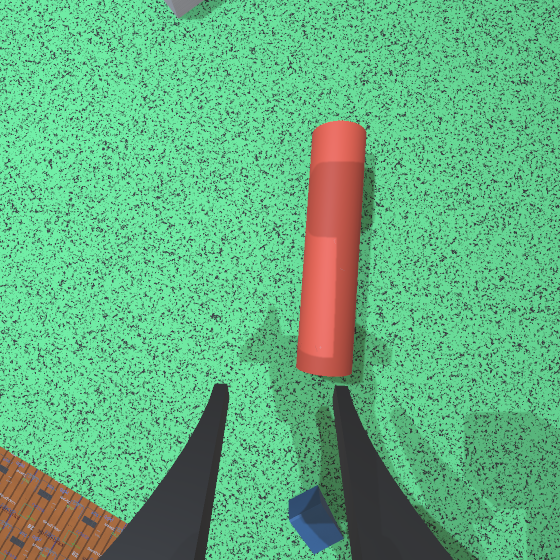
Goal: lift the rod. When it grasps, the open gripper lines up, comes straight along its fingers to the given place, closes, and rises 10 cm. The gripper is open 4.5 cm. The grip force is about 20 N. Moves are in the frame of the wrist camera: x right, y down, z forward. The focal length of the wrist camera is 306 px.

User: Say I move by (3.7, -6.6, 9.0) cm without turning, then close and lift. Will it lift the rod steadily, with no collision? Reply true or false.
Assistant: true
